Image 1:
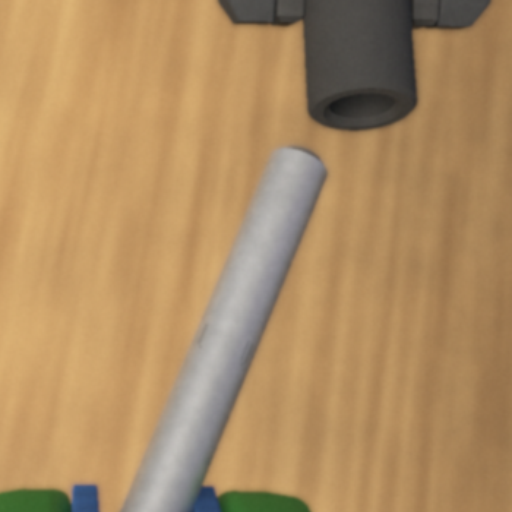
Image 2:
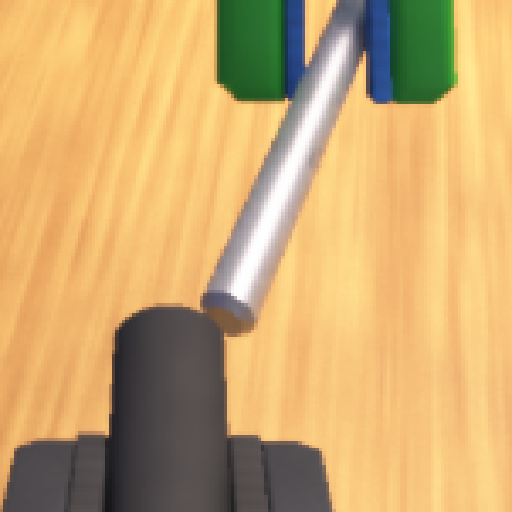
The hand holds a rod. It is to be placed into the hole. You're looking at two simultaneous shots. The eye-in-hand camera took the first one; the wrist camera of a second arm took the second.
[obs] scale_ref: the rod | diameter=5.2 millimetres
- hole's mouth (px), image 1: (362, 110)
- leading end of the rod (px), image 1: (302, 156)
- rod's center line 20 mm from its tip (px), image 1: (216, 363)
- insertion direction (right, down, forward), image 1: [0.00, -0.95, 0.30]
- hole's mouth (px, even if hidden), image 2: (169, 338)
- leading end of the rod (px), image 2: (224, 321)
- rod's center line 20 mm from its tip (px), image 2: (294, 156)
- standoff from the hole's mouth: 3.3 mm
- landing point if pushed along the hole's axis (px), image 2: (225, 357)
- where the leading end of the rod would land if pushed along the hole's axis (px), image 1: (300, 121)
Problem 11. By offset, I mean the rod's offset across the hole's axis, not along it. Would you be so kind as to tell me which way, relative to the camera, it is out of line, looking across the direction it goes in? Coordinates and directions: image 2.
Away from the camera
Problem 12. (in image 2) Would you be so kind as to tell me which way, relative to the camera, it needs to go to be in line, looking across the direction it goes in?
Toward the camera
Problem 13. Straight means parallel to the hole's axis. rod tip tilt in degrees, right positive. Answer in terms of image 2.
-23.0
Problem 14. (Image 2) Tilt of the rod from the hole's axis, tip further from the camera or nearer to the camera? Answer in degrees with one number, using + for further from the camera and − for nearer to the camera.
-0.6
